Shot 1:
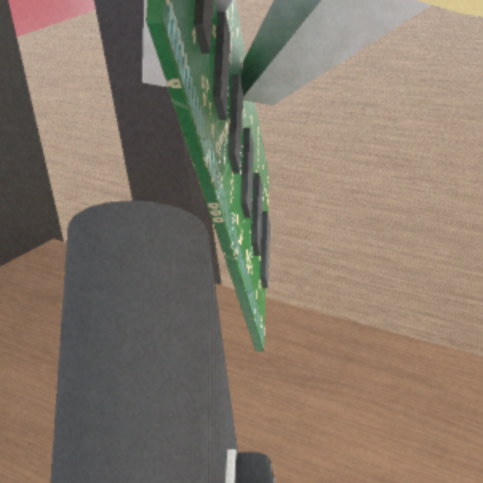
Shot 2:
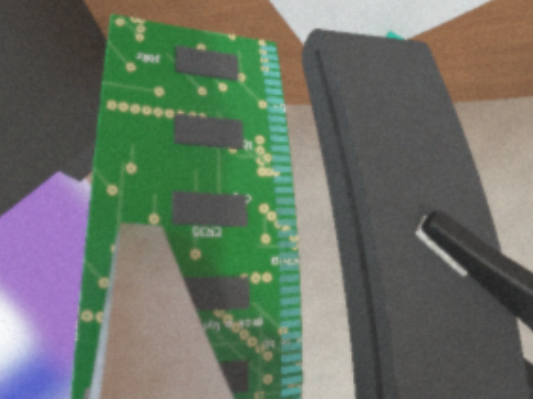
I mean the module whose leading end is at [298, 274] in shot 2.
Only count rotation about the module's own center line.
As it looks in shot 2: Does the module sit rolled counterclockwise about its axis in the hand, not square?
No

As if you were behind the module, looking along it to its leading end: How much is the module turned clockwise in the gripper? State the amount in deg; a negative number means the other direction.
26

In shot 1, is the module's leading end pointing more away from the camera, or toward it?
Toward

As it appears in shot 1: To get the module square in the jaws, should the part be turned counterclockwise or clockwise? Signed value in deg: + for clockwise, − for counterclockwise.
26
